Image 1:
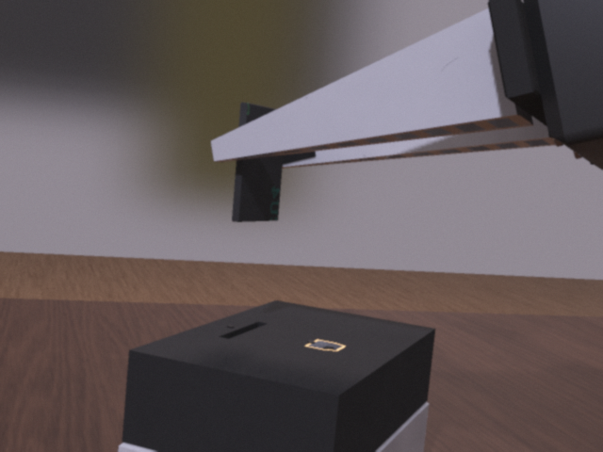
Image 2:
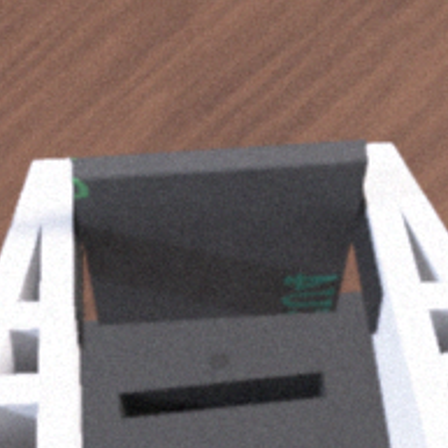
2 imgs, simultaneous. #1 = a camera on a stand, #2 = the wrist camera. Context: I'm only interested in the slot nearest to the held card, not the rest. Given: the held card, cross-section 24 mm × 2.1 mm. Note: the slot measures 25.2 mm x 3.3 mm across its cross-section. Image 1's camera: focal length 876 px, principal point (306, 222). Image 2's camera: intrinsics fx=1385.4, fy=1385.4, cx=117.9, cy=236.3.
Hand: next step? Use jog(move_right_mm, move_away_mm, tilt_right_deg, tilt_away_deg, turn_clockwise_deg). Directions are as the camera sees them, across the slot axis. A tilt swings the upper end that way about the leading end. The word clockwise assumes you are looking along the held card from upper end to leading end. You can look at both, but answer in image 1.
jog(-0.4, 0.0, 1, -3, -2)
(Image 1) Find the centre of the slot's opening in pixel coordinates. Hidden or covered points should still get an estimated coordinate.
(244, 329)
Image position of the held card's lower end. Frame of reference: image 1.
(255, 221)
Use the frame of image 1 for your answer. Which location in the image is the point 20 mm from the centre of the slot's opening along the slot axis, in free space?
(250, 260)
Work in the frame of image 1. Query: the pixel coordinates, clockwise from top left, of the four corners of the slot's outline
(218, 336), (258, 321), (268, 323), (229, 338)
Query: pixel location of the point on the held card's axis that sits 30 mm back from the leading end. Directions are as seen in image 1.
(264, 114)
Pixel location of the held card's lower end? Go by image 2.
(216, 309)
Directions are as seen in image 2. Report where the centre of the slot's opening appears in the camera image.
(221, 395)
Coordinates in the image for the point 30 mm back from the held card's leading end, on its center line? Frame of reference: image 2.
(218, 170)
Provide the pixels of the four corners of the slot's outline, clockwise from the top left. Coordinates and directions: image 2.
(118, 393), (323, 371), (326, 397), (120, 419)
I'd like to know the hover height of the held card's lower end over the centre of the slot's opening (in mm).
31.3 mm
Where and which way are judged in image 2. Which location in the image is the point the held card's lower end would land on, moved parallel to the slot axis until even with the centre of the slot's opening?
(223, 398)
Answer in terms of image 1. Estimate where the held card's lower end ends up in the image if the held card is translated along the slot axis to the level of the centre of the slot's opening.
(245, 330)
